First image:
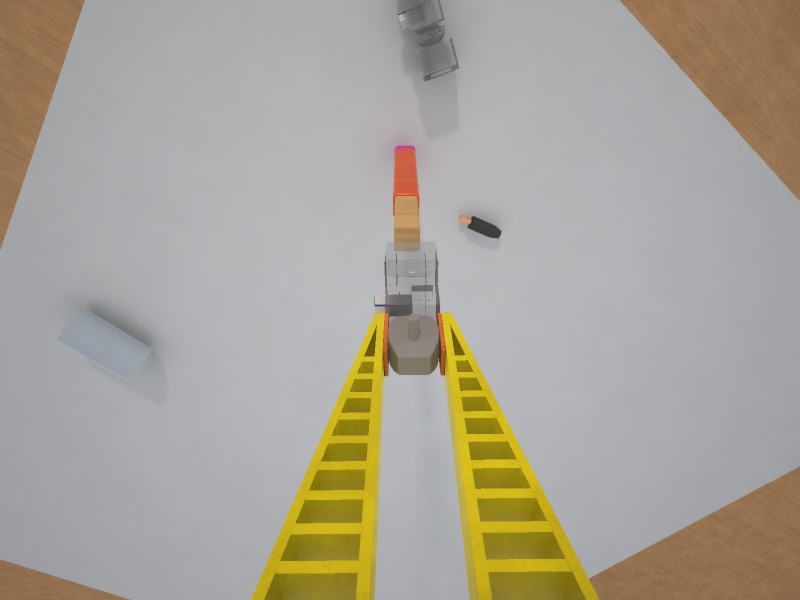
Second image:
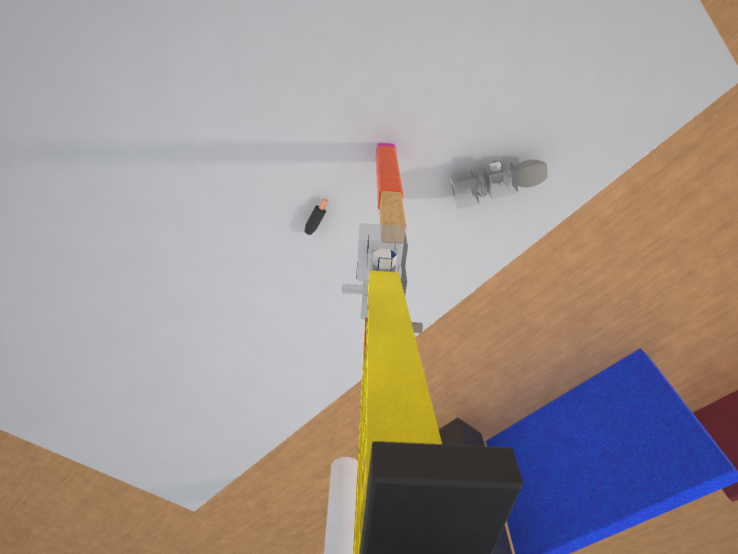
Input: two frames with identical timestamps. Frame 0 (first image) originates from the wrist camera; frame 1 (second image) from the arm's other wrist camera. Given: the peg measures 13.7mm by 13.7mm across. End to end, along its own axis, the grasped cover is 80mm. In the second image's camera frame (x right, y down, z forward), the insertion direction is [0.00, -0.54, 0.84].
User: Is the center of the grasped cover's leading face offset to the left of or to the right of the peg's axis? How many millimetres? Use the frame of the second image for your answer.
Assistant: left, 8 mm

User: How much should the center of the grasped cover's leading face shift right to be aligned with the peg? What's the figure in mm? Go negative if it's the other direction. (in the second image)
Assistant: 8
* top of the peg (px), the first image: [406, 239]
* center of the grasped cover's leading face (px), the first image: [410, 263]
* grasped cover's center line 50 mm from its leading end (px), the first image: [412, 319]
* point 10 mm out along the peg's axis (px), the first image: [407, 248]
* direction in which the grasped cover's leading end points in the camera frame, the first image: [0.00, -0.54, 0.84]
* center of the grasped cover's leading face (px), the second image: [380, 244]
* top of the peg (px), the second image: [393, 232]
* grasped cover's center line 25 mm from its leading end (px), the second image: [381, 268]
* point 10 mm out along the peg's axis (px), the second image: [394, 241]
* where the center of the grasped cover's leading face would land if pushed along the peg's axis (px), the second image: [380, 234]
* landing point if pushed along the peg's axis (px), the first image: [410, 252]
